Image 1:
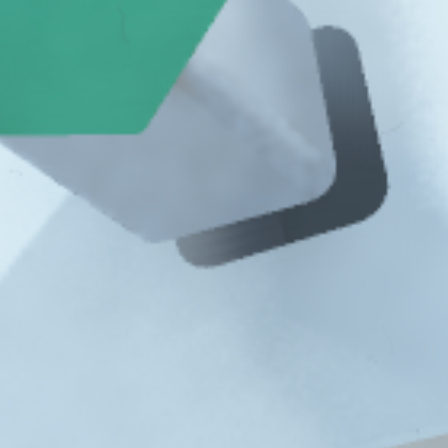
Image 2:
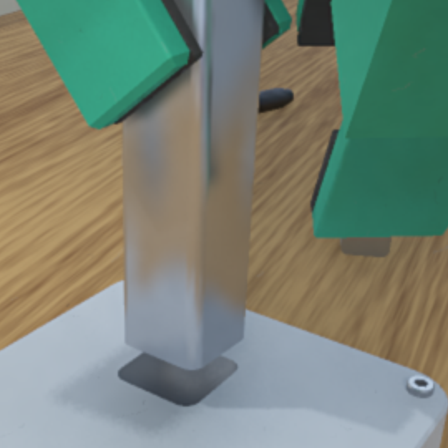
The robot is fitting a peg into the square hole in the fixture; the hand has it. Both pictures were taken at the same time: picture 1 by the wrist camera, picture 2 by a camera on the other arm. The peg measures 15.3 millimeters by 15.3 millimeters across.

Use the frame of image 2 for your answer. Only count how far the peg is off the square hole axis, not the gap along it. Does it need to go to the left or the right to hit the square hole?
left

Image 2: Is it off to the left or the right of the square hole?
right

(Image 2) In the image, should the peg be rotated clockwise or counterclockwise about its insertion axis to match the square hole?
counterclockwise

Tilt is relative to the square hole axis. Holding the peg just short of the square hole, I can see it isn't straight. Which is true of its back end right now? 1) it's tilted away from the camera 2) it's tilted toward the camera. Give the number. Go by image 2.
1
